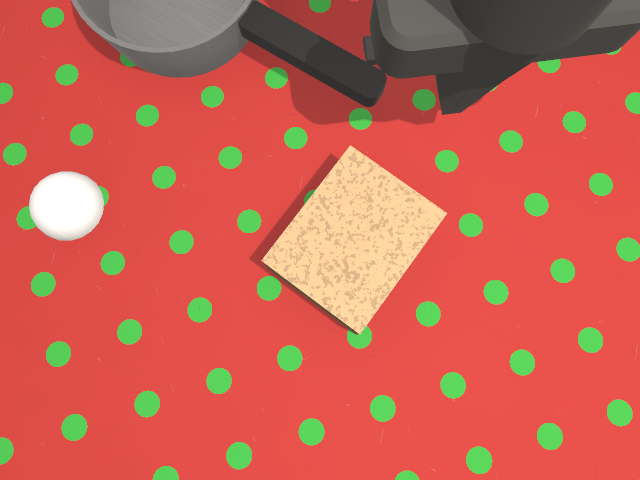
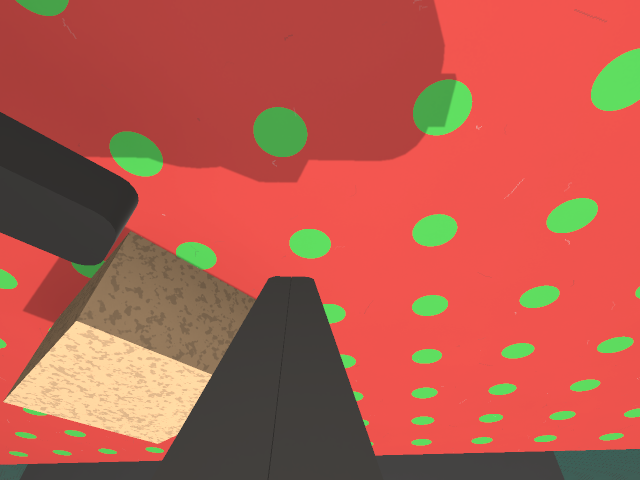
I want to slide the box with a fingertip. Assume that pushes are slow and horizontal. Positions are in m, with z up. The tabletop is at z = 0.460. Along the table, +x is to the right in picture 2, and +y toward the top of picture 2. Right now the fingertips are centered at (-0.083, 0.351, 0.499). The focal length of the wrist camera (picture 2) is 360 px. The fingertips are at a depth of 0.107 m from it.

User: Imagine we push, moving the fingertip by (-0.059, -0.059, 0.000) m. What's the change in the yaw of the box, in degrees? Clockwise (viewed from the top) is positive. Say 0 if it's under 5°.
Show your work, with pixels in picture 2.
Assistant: The push goes from (292, 281) to (158, 370).
In picture 2, it goes mostly left.
The center of mass is at (146, 353). Projected to the push's height, it's at (131, 389).
The push's line passes through the center of mass.
Pushing left, through the center of mass, slides it with almost no turn.
Answer: 0

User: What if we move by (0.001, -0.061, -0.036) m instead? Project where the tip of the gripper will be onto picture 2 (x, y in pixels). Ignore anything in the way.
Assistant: (306, 304)

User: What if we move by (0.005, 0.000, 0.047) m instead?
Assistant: (299, 460)
